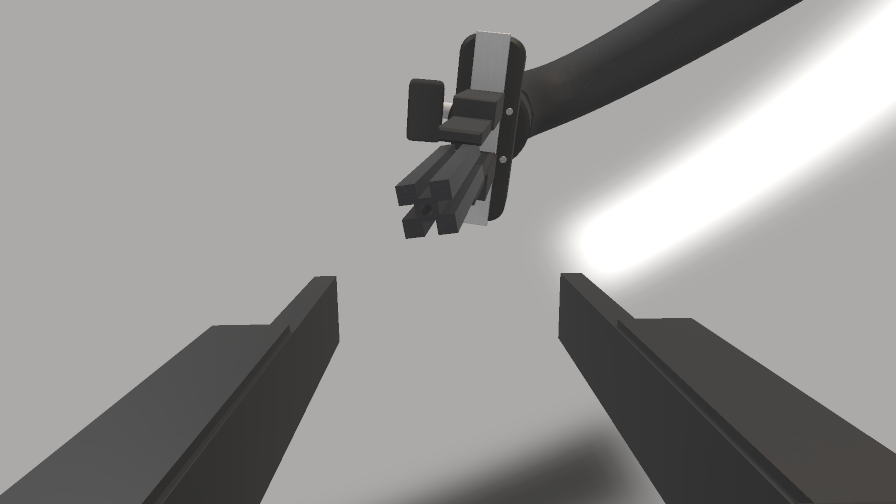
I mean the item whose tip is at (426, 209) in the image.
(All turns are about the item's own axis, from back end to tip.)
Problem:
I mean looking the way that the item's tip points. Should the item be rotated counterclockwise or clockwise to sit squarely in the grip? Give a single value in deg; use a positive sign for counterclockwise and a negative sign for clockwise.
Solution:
15
